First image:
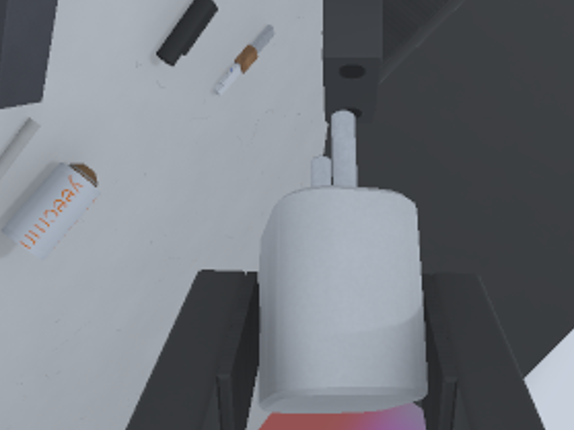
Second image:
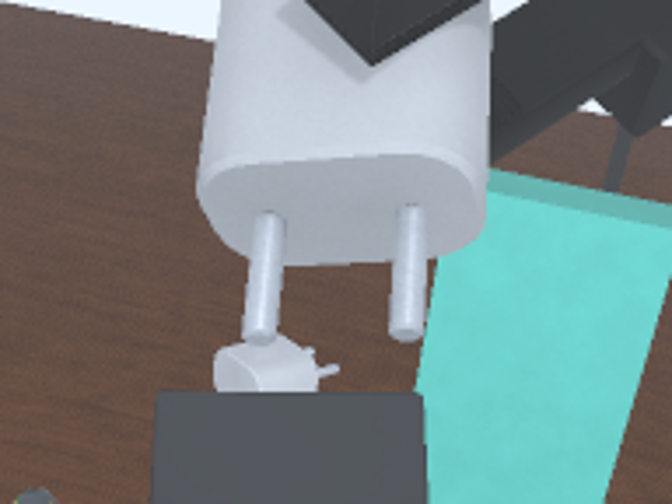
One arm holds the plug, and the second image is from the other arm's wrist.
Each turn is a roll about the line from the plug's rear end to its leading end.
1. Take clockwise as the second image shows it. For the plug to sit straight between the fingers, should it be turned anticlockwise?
no
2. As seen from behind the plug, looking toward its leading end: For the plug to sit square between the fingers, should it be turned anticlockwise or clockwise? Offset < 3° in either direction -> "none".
anticlockwise
